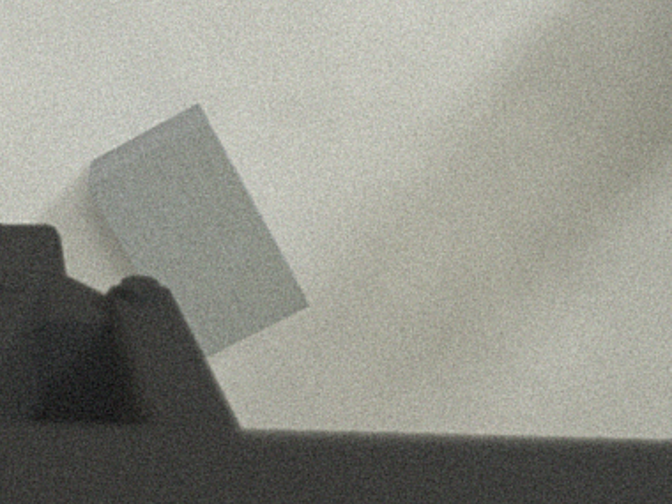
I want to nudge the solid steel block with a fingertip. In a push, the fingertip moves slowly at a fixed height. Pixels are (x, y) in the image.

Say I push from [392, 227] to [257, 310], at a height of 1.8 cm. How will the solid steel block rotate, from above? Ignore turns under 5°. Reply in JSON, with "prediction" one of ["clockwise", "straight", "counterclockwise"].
{"prediction": "clockwise"}
